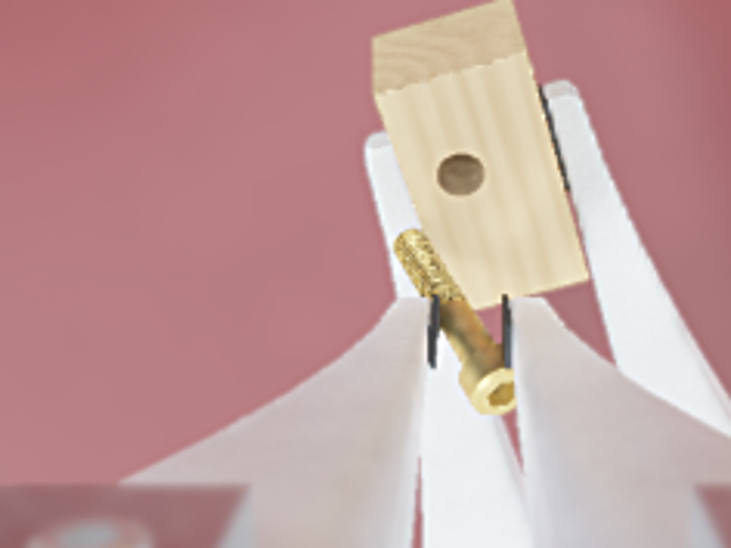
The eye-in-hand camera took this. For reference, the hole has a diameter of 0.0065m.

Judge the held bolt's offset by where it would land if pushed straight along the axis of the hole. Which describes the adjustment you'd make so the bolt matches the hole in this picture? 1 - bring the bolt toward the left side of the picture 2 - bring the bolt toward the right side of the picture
2
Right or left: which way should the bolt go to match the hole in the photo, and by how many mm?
Right, 7.9 mm
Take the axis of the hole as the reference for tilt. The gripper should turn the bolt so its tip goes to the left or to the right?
So the tip goes to the right.
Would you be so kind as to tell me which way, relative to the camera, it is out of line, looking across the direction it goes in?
Away from the camera
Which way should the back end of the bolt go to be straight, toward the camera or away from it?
Toward the camera, by 10°.
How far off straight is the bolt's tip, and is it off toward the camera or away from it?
10°, toward the camera
